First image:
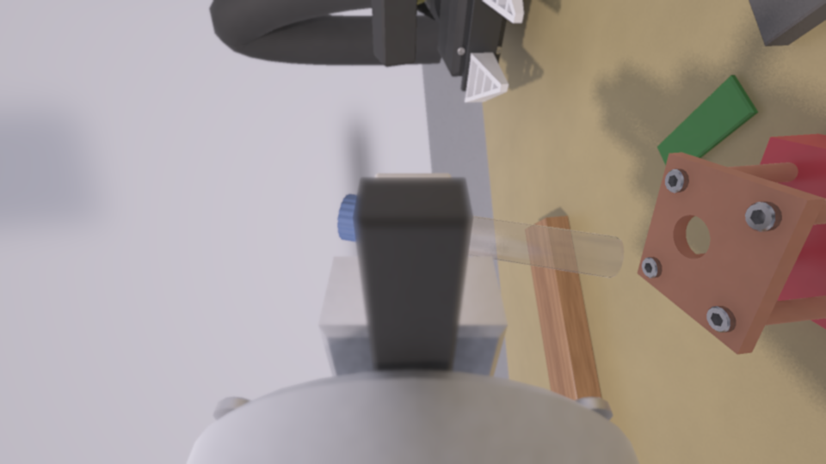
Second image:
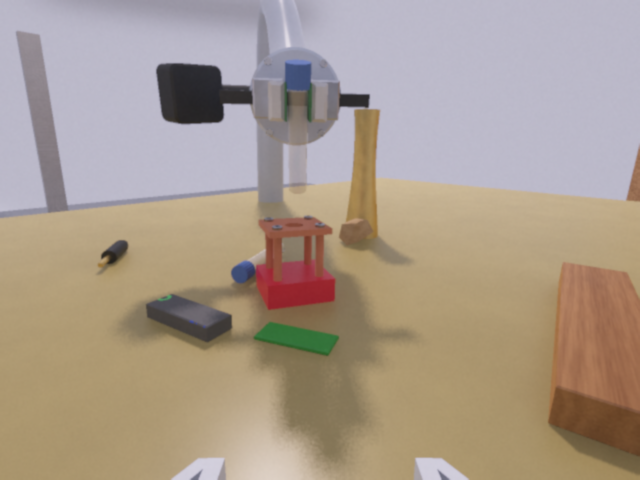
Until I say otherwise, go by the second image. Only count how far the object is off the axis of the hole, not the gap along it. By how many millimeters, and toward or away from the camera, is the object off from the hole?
2.5 mm away from the camera.

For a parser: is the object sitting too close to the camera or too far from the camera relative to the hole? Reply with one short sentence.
It is too far from the camera.

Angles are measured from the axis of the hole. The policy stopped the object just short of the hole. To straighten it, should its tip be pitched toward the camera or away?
Its tip should be pitched toward the camera.

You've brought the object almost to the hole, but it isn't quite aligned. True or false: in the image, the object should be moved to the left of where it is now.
True
